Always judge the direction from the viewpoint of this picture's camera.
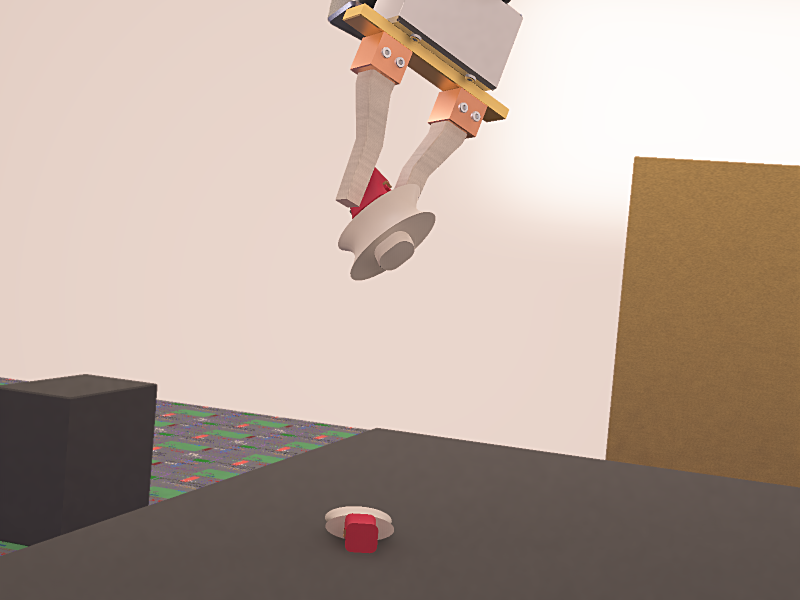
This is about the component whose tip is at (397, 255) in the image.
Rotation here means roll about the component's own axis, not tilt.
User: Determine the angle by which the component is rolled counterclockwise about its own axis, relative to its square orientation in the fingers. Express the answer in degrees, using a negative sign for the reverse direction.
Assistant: -13
